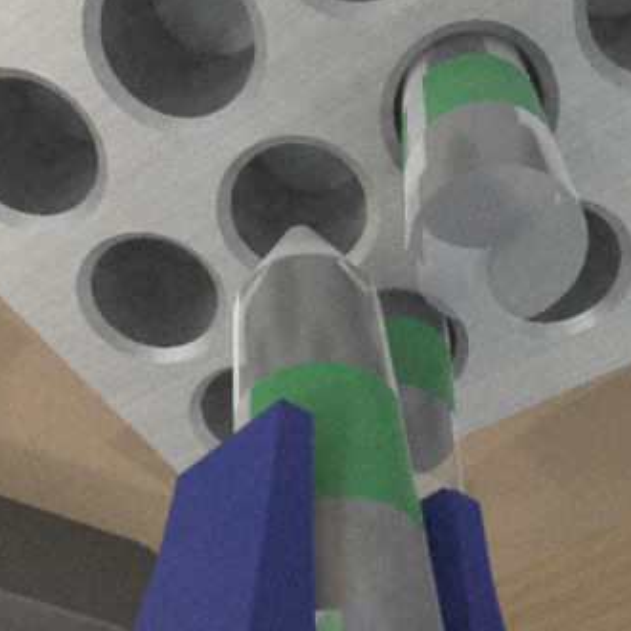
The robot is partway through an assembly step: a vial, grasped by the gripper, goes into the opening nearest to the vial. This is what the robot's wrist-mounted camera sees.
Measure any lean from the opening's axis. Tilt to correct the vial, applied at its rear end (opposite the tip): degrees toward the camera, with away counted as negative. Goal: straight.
5°
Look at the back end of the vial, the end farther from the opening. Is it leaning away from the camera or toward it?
Away
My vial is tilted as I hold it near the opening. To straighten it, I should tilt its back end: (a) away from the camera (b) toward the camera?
b
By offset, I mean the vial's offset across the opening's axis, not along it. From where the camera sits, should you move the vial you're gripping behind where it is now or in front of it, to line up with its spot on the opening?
Behind
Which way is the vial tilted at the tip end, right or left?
Left
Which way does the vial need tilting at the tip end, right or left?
Right
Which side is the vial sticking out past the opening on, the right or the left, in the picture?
right
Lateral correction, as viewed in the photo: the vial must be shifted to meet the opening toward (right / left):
Left
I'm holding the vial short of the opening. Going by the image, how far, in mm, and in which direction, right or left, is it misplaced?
1.1 mm, right
